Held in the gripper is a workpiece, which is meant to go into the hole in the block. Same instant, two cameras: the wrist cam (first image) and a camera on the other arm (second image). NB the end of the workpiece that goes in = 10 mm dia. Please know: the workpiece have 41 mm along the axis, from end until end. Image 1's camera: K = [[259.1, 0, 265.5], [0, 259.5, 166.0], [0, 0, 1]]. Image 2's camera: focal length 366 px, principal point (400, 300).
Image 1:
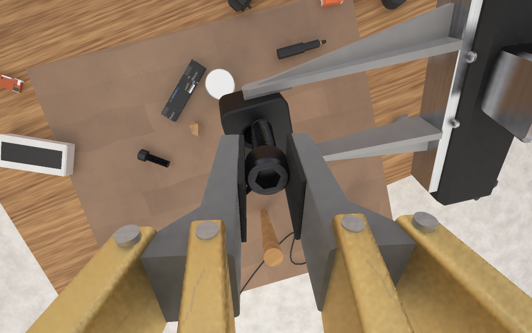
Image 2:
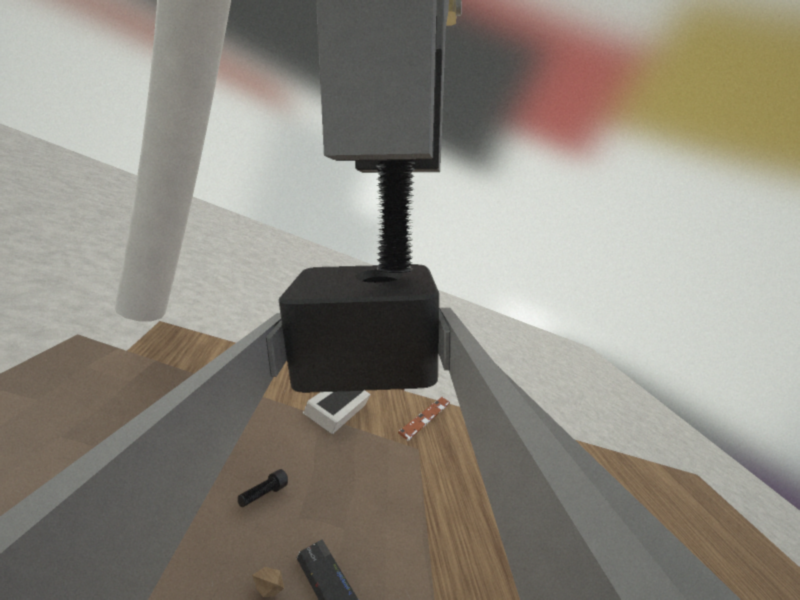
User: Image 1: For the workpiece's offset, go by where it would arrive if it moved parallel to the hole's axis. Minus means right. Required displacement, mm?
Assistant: 4.7 mm

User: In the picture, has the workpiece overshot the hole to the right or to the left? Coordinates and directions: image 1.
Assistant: It has overshot to the right.

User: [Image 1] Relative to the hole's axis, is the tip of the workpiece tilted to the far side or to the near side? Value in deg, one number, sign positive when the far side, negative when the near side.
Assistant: +3

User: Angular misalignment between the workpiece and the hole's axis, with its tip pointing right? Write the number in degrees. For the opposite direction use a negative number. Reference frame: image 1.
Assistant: +7

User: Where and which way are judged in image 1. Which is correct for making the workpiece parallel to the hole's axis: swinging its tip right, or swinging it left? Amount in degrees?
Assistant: left, 7°

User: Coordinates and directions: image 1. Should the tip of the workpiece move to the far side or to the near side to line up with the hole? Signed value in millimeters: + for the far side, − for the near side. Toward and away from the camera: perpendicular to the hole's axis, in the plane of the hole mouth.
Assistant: +3.9

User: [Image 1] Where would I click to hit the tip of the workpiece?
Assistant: (261, 128)

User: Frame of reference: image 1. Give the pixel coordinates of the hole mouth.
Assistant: (254, 136)

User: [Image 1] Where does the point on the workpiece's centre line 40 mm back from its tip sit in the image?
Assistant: (267, 178)

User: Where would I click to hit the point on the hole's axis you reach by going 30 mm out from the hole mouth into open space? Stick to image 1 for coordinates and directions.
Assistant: (266, 171)

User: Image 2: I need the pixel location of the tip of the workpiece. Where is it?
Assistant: (394, 270)

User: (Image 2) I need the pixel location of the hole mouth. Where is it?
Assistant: (379, 275)

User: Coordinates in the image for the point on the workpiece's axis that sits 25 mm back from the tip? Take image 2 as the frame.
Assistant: (395, 173)

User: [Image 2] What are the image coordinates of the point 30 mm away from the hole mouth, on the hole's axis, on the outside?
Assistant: (374, 162)

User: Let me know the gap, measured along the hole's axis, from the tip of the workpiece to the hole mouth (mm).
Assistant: 2.5 mm

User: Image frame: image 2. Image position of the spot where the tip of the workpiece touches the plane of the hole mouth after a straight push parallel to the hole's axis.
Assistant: (394, 279)

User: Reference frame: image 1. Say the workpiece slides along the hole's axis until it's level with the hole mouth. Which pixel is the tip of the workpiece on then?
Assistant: (260, 126)
